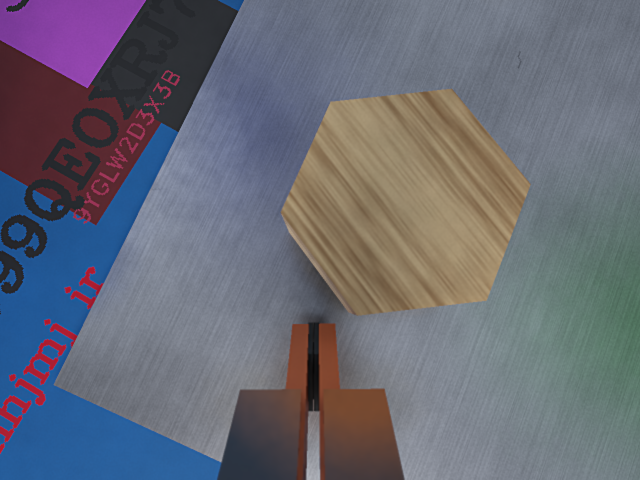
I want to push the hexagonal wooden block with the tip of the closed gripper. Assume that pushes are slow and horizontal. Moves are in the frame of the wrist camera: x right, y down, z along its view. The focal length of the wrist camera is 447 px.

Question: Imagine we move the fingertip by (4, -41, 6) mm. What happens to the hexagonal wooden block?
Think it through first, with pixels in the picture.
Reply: The push goes from (314, 349) to (324, 233).
In the picture, it goes mostly up.
The center of mass is at (395, 211). Projected to the push's height, it's at (392, 214).
The push's line passes left of the center of mass.
Pushing up, left of the center of mass, turns it clockwise.
Answer: It slides, and turns clockwise by about 25° (seen from above).
